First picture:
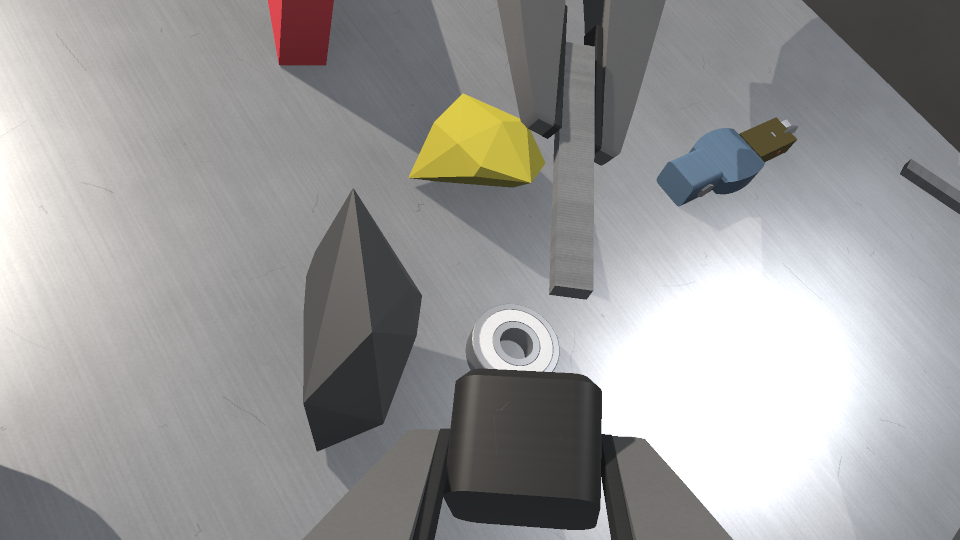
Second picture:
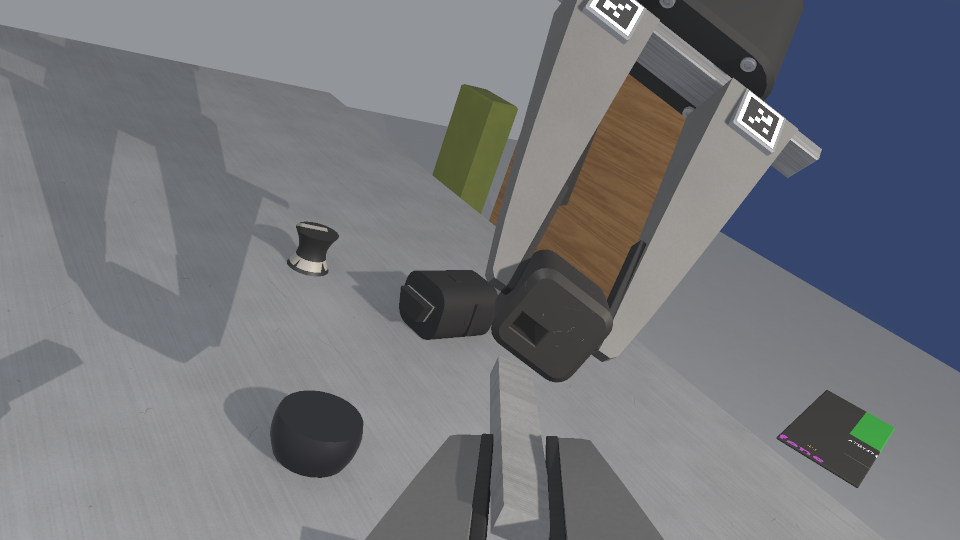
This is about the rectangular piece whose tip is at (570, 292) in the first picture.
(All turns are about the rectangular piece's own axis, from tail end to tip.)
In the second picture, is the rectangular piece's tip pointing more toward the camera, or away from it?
Away
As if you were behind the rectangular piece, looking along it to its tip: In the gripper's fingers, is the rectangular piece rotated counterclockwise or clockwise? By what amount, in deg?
Clockwise, 23°
